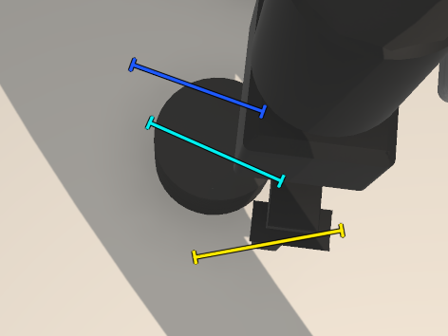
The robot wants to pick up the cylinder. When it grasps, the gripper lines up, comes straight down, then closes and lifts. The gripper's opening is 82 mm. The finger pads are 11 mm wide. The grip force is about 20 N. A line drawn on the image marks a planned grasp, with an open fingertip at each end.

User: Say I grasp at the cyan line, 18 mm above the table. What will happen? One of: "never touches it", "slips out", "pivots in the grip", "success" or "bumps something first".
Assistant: success
